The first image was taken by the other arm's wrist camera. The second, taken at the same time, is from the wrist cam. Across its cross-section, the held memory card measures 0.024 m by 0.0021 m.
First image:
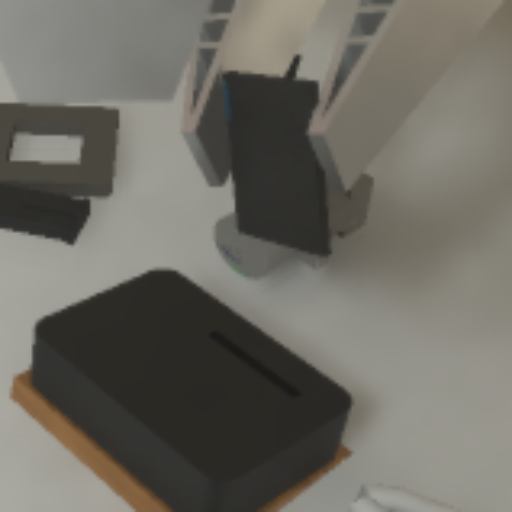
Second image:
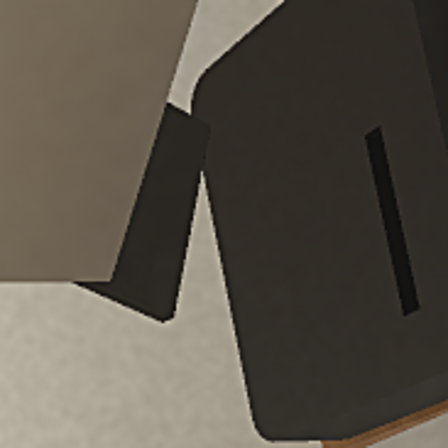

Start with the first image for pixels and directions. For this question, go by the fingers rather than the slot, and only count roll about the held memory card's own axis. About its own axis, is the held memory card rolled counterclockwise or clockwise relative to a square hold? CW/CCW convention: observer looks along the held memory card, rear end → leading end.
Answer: Clockwise
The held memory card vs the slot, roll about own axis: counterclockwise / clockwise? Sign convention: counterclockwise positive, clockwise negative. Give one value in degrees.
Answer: -8
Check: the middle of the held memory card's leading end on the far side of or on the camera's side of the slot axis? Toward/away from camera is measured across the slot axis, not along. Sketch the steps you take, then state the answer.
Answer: The first image: leading end at (282,243), slot at (253,363)
The second image: leading end at (188,224), slot at (391,220)
Let g be the gap along the axis, d the offset away from the first image's camera, and s the offset to the right in the first image
s ≈ 0.2 mm
In the first image it looks 23.4 mm out along the axis: 0.79 g + 0.62 d = 23.4
In the second image it looks 2.7 mm across the axis (down is positive): -0.9 d + 0.44 s = 2.7
Solving: g = 31.9 mm, d = -2.9 mm
=> Camera's side
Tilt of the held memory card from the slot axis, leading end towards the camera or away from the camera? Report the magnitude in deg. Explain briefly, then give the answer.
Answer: If it were straight, the held memory card would be seen about 58° from end-on
It's seen about 70° from end-on
Its rear end leans 70 - 58 = 12° away from the camera, so its leading end points towards the camera
=> Towards, 12°
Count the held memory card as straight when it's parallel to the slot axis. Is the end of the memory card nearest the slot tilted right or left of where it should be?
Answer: right
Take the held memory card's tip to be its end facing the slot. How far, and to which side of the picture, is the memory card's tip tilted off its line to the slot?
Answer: 17° to the right
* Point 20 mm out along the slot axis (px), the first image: (271,285)
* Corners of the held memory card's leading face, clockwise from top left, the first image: (238,232), (246,229), (331,254), (322,257)
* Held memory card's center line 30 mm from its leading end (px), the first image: (268,87)
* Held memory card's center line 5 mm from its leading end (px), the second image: (152,206)
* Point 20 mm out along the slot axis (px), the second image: (276,208)
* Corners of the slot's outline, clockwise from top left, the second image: (364,135), (380,125), (420,308), (403,316)
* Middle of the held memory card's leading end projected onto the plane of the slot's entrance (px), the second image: (381,242)
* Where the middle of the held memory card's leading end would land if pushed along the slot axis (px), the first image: (252,372)
